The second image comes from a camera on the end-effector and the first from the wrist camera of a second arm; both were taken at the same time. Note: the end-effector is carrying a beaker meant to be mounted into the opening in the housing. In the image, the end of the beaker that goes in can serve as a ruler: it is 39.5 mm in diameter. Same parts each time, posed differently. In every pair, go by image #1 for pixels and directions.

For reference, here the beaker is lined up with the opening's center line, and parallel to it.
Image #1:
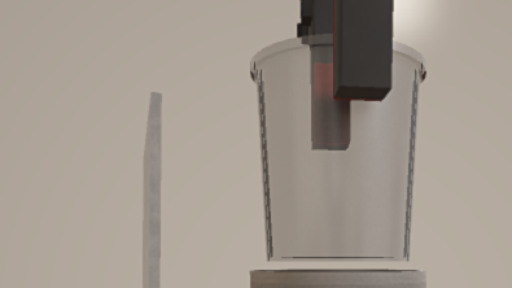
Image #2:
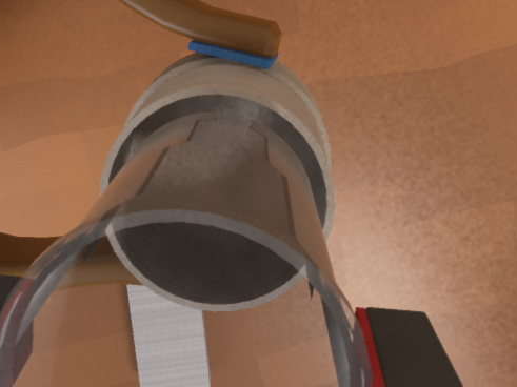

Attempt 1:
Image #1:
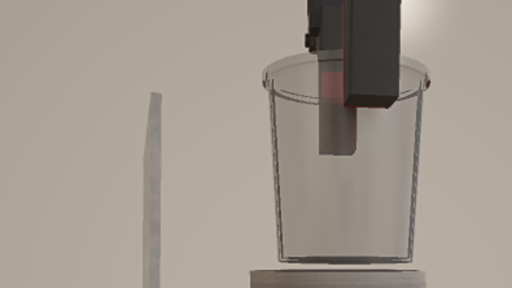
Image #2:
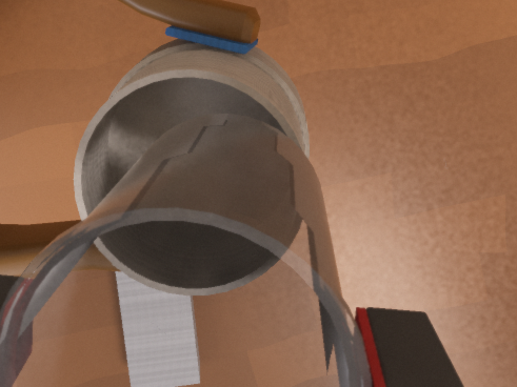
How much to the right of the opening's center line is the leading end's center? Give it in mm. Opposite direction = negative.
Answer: 2.1
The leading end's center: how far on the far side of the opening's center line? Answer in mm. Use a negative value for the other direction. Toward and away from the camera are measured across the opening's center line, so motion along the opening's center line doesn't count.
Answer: 8.3

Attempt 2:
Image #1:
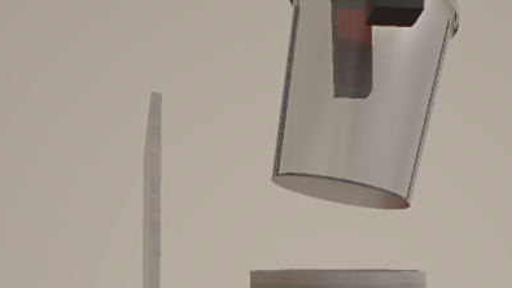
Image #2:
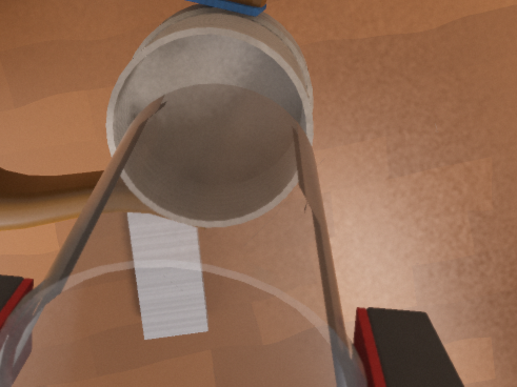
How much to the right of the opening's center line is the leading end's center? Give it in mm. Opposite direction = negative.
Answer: 0.7
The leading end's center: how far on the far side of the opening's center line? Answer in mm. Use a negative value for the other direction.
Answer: 3.9
